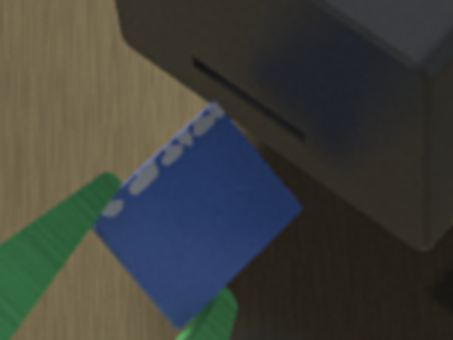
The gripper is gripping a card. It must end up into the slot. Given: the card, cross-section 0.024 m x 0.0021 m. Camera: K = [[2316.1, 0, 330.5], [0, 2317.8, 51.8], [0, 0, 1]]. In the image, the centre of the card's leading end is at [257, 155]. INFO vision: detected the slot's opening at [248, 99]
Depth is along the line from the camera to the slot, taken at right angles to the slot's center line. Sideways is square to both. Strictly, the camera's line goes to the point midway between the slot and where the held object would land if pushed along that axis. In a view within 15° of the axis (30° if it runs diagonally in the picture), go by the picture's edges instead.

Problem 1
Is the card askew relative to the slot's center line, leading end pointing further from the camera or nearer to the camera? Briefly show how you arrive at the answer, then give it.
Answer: If it were straight, the card would be seen about 69° from end-on
It's seen about 63° from end-on
Its rear end leans 69 - 63 = 6° nearer to the camera, so its leading end points further from the camera
=> further

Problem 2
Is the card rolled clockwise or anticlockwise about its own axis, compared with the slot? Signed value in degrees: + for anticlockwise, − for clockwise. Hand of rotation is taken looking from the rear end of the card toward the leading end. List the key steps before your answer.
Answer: Across its leading end, its midline runs from [213, 101] to [301, 208]
Matched to the slot, that would run from [204, 118] to [311, 193]
So it's rolled about 34° clockwise
=> -34

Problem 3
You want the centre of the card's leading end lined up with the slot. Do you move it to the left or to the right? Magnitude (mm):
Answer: left, 7.8 mm

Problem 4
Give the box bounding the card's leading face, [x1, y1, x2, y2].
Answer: [210, 100, 303, 209]

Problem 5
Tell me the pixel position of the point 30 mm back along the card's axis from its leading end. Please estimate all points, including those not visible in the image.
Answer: [140, 267]

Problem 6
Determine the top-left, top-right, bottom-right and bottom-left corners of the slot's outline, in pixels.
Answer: [191, 55], [304, 134], [305, 145], [193, 66]

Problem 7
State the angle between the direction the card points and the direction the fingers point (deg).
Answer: 23°

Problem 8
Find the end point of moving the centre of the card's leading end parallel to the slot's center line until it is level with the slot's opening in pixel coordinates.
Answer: [275, 136]

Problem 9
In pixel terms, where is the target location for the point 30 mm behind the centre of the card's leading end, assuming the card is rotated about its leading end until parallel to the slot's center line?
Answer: [139, 276]
